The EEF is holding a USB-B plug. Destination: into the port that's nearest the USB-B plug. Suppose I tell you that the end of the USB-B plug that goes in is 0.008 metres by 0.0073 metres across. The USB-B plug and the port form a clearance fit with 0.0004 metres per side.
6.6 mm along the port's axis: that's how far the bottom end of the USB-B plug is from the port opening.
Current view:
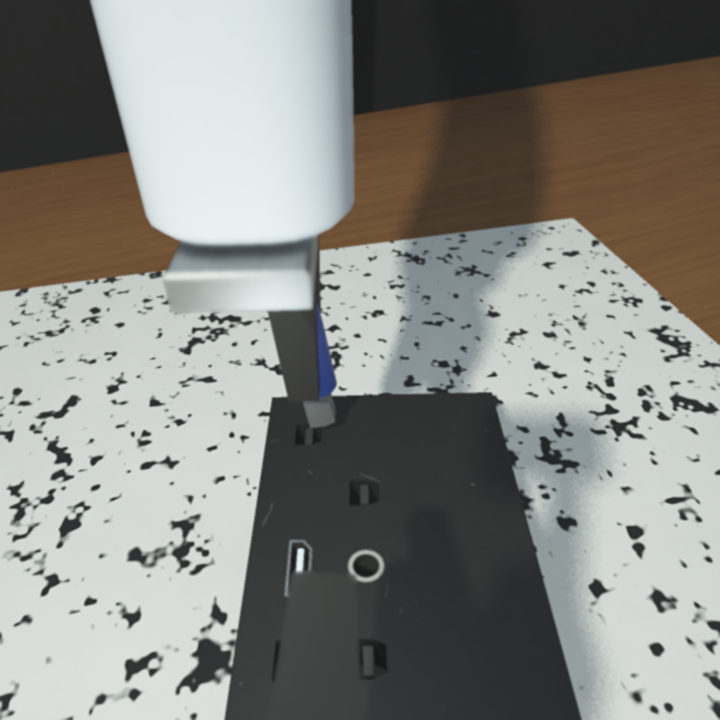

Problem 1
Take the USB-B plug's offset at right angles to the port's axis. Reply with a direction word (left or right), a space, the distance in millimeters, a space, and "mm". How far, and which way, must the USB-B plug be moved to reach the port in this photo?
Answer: left 4.8 mm
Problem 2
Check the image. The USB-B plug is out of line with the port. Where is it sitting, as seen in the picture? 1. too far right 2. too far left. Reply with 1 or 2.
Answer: 1
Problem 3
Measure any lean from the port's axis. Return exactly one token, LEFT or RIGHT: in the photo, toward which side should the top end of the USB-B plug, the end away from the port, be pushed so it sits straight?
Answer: RIGHT
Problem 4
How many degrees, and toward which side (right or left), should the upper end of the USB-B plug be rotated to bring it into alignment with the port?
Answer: 8° to the right
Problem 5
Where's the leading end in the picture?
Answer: [323, 417]
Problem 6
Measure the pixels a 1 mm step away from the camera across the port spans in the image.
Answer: 2.4
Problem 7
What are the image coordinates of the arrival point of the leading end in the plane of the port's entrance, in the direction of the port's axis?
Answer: [324, 433]
